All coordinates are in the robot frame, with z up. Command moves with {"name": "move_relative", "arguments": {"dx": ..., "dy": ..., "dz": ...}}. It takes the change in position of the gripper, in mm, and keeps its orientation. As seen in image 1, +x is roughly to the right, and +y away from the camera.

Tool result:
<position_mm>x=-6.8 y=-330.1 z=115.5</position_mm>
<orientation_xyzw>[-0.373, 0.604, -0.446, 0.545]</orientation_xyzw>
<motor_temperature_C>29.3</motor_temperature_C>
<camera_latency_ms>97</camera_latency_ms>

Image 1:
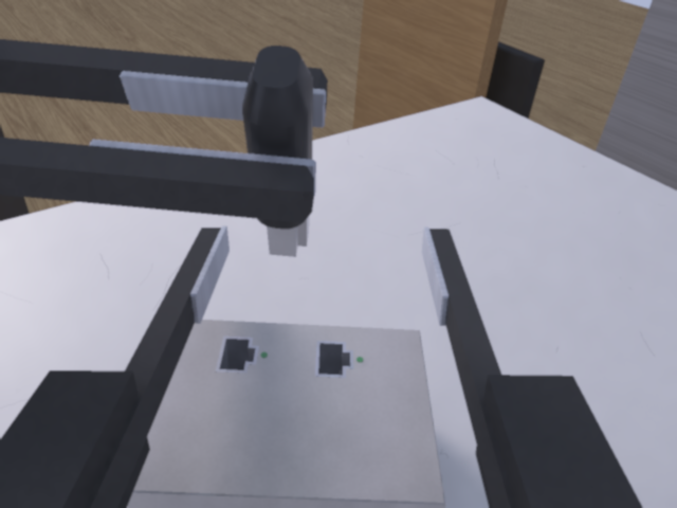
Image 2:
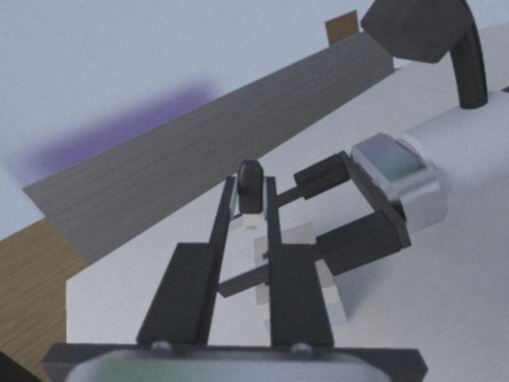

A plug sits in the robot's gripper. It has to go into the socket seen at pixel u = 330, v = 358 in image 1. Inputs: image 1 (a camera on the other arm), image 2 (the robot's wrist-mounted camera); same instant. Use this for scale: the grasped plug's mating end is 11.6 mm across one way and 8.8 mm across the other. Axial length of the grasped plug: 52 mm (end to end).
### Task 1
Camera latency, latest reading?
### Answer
97 ms
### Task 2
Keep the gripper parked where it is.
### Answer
{"name": "move_relative", "arguments": {"dx": 0.0, "dy": 0.0, "dz": 0.0}}
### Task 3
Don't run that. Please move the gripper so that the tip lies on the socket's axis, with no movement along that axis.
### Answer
{"name": "move_relative", "arguments": {"dx": 13.3, "dy": -2.8, "dz": 0.0}}
